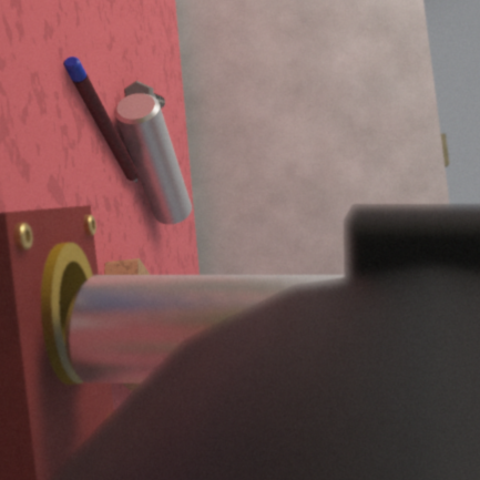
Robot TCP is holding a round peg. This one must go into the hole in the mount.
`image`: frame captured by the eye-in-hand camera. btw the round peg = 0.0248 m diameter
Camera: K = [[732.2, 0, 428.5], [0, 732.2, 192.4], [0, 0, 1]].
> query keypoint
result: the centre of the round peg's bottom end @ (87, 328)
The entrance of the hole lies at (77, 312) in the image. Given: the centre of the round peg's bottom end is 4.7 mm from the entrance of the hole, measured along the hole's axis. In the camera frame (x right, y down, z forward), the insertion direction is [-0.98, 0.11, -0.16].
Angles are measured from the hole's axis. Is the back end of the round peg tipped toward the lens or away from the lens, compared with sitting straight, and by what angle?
Toward the lens, 8°
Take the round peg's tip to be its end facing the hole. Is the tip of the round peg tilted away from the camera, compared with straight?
Yes
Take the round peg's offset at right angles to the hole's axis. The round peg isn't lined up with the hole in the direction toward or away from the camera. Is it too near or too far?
Too near
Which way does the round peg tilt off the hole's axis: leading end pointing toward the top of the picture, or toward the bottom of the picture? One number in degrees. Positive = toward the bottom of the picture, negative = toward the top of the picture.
-7
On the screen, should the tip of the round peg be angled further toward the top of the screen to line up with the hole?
No
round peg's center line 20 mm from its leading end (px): (173, 328)
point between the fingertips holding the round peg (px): (429, 320)
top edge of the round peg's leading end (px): (89, 283)
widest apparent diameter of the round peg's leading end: 91 px
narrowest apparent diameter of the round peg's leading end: 41 px
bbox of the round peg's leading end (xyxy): [65, 283, 106, 373]
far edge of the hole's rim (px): (93, 310)
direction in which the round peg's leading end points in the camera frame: [-1.00, 0.00, 0.00]
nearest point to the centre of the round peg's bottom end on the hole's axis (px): (97, 309)
